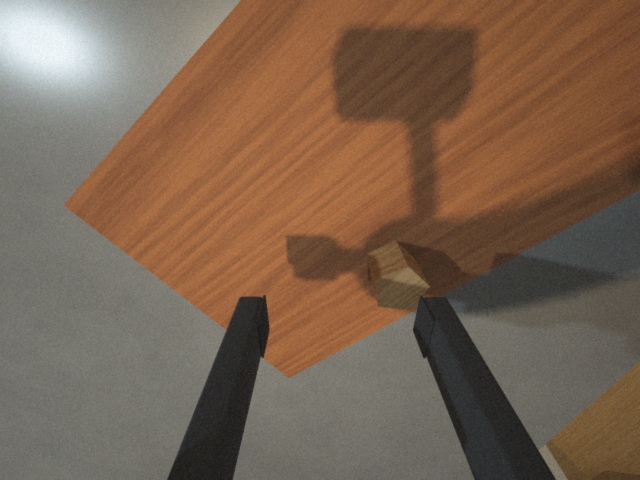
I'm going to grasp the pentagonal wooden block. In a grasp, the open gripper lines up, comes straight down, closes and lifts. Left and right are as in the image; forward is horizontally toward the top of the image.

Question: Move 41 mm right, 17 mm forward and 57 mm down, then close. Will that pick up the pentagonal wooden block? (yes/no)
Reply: no

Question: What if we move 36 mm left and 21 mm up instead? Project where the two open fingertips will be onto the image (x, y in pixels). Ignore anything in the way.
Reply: [175, 346] and [345, 347]

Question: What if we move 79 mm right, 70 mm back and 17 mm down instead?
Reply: [401, 375] and [511, 376]
